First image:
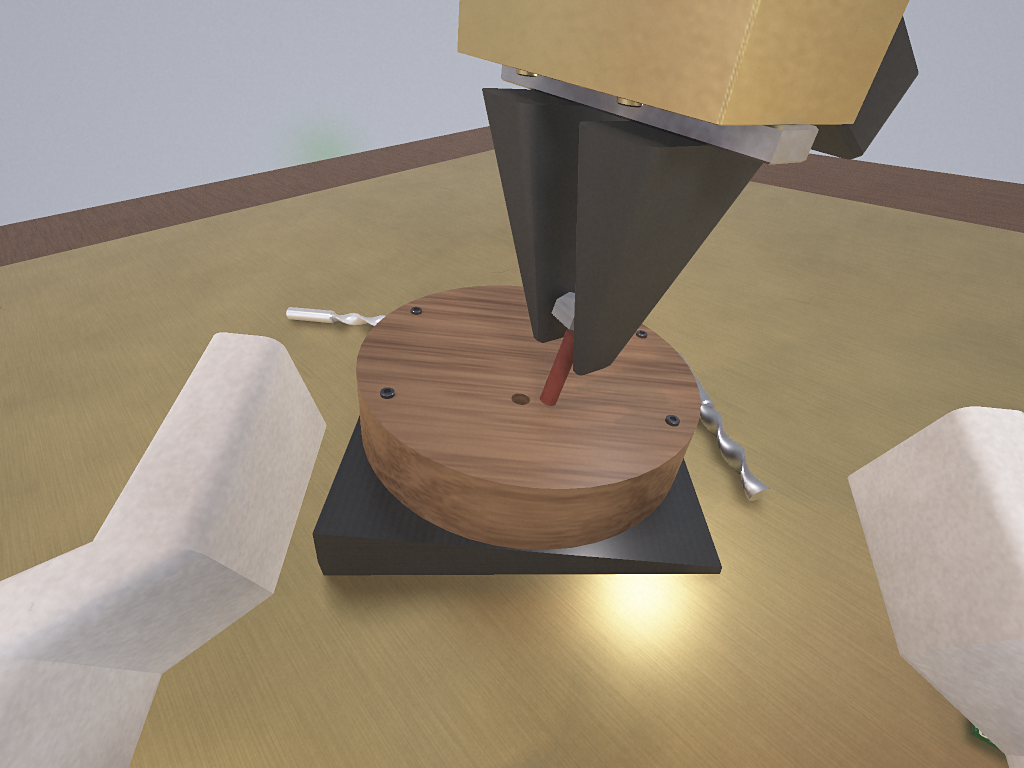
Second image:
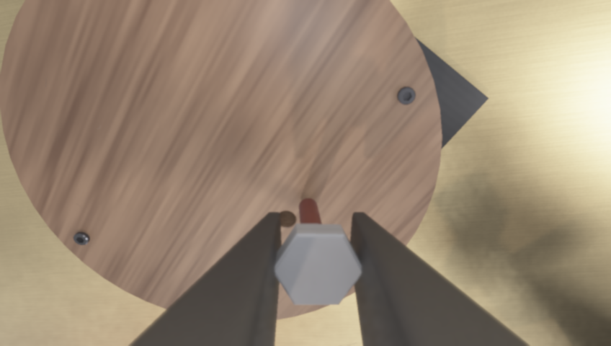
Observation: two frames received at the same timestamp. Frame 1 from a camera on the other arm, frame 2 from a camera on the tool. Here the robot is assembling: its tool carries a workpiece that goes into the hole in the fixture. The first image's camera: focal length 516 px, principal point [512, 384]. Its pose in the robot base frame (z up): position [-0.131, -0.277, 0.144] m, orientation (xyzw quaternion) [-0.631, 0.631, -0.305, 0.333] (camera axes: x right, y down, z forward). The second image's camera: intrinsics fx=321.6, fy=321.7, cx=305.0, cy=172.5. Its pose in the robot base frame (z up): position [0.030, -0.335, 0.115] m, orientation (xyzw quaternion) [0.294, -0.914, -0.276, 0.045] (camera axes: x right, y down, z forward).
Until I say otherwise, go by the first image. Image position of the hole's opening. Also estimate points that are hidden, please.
[520, 398]
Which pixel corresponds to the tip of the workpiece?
[547, 400]
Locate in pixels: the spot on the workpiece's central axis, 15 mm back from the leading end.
[563, 362]
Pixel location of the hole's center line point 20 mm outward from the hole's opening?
[528, 347]
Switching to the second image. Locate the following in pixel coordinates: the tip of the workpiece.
[308, 206]
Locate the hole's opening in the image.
[286, 219]
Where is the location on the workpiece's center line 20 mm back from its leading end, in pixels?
[313, 237]
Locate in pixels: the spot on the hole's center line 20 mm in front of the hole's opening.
[281, 263]
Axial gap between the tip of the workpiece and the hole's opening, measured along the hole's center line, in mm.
2.1 mm
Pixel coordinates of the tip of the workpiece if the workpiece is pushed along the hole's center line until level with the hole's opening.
[308, 203]
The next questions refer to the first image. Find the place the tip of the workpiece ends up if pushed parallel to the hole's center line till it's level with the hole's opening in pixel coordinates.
[547, 405]
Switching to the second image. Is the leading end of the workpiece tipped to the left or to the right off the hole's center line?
left
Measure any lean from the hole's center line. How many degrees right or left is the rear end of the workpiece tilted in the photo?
2° right.
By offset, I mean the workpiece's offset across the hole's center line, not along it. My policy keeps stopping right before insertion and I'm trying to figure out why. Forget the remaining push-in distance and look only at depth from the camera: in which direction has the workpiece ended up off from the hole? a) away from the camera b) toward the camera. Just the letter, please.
b
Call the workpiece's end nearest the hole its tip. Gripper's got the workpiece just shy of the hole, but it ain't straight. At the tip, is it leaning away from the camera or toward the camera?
Away
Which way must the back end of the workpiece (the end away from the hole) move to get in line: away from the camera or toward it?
Away from the camera
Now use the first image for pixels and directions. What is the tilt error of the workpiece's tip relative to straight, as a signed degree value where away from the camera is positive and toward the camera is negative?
-5°
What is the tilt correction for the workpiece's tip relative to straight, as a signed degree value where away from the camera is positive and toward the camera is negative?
+5°
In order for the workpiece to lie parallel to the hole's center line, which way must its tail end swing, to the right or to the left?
left
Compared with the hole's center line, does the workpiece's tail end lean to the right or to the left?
right
